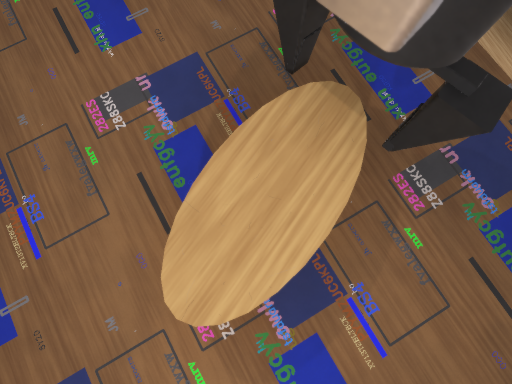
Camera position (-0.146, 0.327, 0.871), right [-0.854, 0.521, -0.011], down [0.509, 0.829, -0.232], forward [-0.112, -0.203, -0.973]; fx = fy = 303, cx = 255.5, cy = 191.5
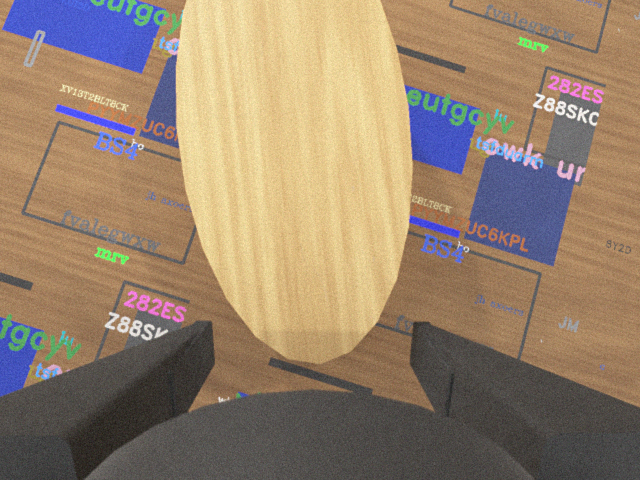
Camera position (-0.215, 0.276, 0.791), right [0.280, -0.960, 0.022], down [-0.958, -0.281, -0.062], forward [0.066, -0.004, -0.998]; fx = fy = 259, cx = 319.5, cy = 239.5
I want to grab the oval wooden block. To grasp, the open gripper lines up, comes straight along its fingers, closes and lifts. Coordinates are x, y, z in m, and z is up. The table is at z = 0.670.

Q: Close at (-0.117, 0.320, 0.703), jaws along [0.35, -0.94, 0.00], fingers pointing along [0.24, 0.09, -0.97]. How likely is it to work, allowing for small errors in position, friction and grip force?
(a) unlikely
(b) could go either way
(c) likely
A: b
